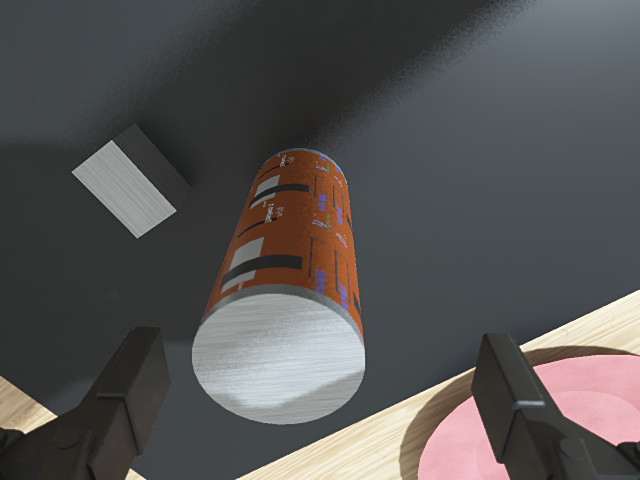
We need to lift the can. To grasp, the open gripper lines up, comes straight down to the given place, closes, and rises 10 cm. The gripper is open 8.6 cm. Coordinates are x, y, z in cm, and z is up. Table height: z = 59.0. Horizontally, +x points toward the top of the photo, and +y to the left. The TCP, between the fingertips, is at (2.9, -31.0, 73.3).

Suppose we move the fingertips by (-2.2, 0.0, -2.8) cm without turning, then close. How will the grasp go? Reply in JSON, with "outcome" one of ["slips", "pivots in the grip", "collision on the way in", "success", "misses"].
{"outcome": "success"}

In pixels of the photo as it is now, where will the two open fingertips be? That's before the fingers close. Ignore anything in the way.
(200, 347) and (444, 351)

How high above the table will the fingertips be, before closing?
11.5 cm

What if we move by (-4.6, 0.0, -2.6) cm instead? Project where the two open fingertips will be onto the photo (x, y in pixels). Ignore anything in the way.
(207, 399) and (436, 404)

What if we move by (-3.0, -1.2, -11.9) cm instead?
(265, 243) and (426, 246)

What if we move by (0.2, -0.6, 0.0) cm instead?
(187, 351) and (499, 357)

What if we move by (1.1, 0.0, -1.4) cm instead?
(174, 295) and (468, 300)
